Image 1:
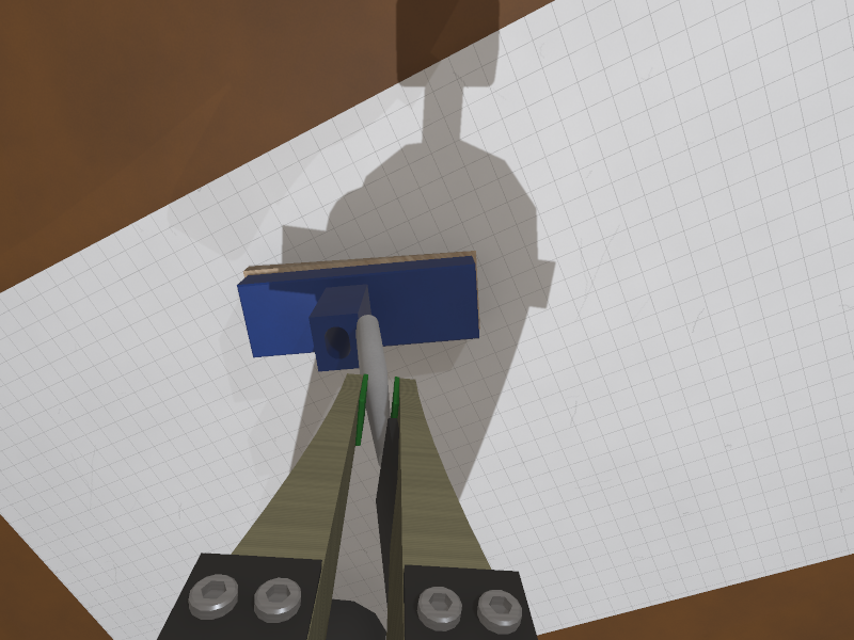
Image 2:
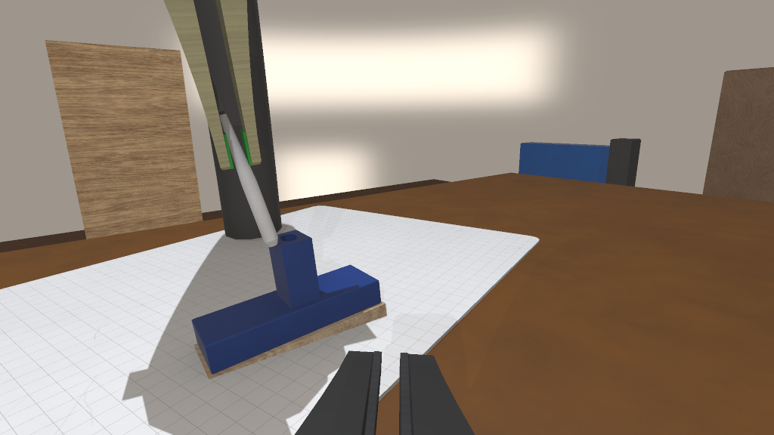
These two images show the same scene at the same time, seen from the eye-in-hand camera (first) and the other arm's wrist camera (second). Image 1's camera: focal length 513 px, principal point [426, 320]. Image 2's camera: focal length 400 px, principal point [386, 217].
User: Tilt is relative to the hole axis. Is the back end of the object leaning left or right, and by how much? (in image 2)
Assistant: Left, 10°

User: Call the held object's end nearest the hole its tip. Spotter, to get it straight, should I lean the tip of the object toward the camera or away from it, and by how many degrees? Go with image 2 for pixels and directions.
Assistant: Away from the camera, 5°

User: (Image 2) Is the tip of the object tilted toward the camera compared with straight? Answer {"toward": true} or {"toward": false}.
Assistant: {"toward": true}

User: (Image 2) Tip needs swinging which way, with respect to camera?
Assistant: Away from the camera.

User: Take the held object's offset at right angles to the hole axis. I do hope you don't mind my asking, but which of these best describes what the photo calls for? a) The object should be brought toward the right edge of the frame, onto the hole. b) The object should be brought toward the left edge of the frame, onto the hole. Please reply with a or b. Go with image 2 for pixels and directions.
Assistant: a

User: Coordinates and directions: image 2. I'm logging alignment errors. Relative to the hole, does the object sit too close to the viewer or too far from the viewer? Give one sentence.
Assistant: It sits too close to the viewer.

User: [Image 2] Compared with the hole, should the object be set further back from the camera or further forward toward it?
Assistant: Further back

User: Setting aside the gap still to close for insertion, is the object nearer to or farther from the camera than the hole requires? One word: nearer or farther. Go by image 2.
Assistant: nearer
